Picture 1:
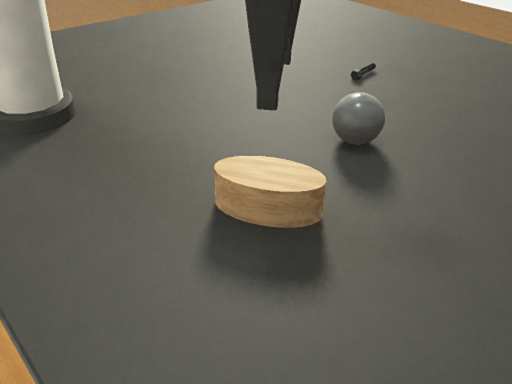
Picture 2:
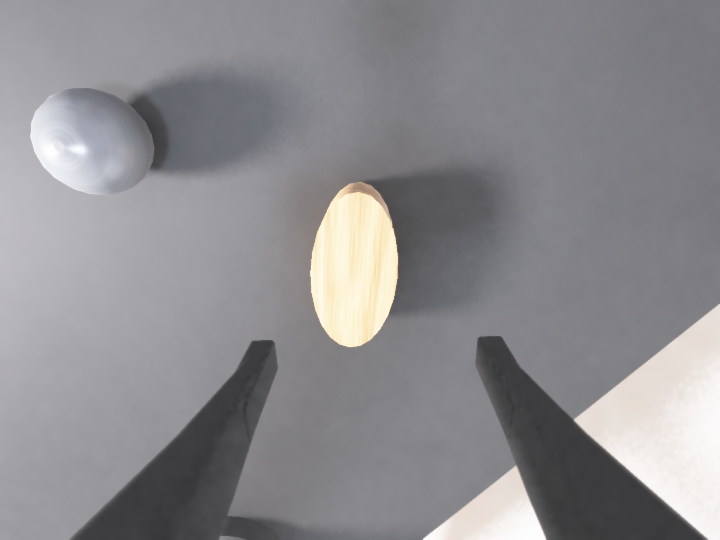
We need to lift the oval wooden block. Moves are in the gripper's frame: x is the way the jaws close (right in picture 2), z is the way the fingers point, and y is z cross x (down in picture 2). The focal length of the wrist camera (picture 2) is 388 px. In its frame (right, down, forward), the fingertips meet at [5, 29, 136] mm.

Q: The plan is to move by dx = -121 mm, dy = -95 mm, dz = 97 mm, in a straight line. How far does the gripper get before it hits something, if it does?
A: About 127 mm

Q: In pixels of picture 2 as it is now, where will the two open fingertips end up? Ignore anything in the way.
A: [64, 93] and [199, 88]

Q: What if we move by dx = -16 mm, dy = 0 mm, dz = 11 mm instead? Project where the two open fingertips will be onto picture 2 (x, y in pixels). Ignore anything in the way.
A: [242, 339] and [426, 335]

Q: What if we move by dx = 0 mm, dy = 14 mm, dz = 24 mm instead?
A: [293, 350] and [459, 347]

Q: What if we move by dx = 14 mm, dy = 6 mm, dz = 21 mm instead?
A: [323, 337] and [496, 334]

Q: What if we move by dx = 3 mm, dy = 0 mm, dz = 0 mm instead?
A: [284, 354] and [484, 351]
